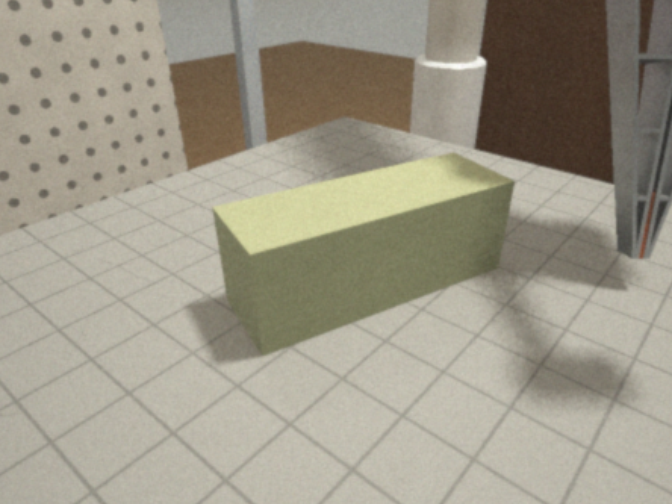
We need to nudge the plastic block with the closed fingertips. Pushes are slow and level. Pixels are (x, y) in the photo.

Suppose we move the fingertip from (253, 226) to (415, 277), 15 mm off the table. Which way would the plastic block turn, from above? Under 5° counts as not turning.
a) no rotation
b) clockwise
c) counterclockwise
c
